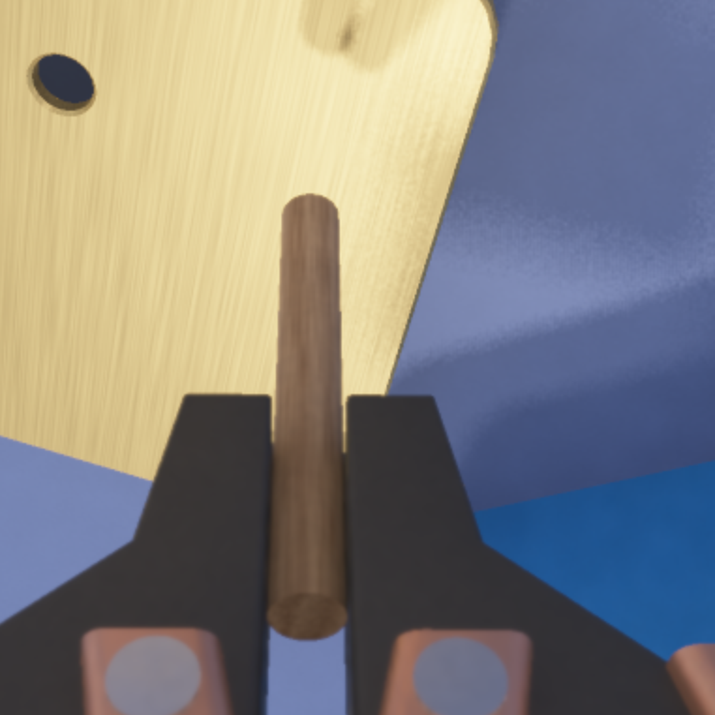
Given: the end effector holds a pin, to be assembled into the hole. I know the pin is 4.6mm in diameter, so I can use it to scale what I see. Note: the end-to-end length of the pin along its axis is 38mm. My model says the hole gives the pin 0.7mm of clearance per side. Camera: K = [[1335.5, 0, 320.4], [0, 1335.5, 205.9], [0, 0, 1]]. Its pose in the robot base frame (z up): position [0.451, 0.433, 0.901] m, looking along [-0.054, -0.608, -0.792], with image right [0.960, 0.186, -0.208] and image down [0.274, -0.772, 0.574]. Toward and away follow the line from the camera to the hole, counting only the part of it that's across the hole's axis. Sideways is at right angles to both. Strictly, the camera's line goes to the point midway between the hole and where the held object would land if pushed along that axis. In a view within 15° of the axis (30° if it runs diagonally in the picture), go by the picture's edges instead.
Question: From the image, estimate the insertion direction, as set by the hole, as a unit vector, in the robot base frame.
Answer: [0.00, 0.00, -1.00]

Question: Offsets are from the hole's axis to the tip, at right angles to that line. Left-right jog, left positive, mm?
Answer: 23.9 mm

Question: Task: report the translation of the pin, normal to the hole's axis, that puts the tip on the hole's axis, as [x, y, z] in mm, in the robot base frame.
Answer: [-26.2, -4.6, 0.0]

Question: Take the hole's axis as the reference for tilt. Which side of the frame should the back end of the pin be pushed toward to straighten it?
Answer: Left

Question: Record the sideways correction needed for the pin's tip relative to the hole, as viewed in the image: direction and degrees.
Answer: Right, 11°
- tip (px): (310, 216)
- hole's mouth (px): (61, 85)
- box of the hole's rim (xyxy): [30, 56, 92, 112]
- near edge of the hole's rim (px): (72, 61)
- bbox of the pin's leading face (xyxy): [281, 193, 339, 238]
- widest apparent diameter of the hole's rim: 66 px
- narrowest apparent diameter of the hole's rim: 51 px
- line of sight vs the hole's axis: 38 degrees
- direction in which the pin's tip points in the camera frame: [0.00, -0.61, 0.79]
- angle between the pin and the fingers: 0 degrees
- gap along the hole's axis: 14.5 mm
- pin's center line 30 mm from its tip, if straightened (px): (207, 495)
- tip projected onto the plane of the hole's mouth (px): (345, 121)
